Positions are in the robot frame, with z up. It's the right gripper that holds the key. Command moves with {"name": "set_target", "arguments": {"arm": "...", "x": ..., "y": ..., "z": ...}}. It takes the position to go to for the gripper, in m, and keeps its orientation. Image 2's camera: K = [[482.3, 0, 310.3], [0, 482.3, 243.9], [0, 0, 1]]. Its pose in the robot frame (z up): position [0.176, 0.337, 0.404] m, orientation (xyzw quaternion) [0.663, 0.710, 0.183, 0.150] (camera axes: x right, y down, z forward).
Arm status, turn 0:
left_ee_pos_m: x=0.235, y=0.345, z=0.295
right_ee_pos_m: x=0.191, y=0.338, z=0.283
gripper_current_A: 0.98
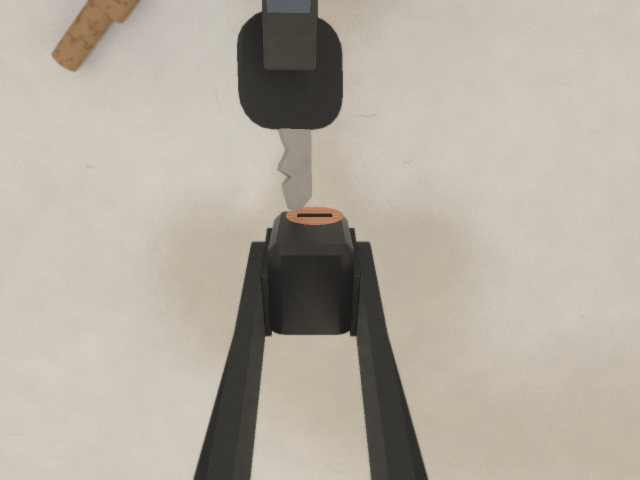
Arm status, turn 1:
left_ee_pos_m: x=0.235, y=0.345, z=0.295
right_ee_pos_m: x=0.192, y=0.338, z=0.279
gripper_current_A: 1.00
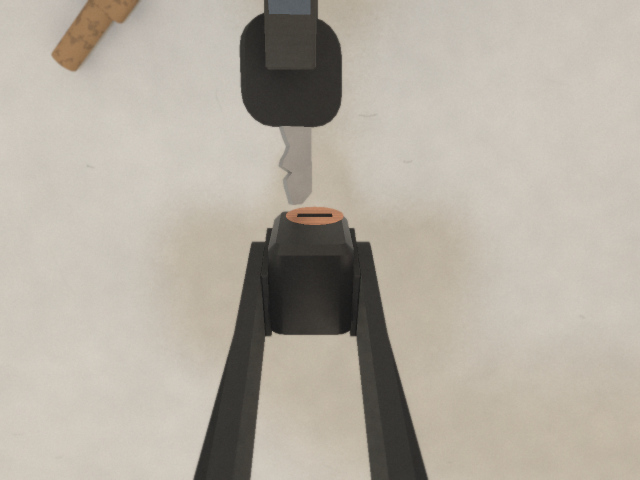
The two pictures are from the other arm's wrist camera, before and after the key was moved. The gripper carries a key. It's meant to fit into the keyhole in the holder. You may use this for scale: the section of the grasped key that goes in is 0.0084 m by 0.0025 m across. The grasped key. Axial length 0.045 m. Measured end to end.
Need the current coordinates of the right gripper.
x=0.192, y=0.338, z=0.279
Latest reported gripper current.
1.00 A
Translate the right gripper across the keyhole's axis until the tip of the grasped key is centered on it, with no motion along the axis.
{"name": "set_target", "arguments": {"arm": "right", "x": 0.191, "y": 0.343, "z": 0.282}}
